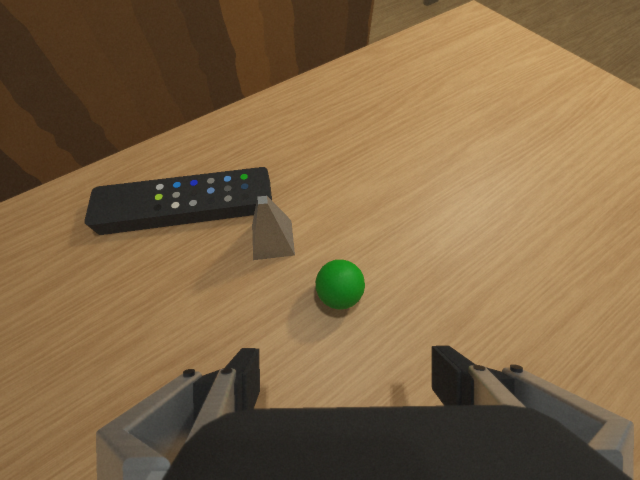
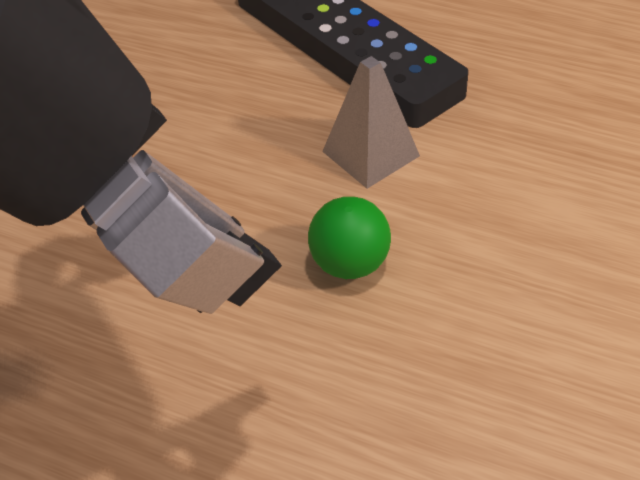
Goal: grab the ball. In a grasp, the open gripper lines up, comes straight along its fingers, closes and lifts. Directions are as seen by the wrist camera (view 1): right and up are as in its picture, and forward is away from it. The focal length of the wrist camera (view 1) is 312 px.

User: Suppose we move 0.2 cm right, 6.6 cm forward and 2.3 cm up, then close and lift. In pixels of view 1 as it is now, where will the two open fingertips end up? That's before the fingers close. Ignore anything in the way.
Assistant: (280, 299) and (401, 298)

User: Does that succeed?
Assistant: No.

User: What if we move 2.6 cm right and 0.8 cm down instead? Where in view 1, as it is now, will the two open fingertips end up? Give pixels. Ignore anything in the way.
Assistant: (310, 384) and (481, 382)

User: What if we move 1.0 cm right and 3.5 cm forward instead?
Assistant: (286, 346) and (427, 344)
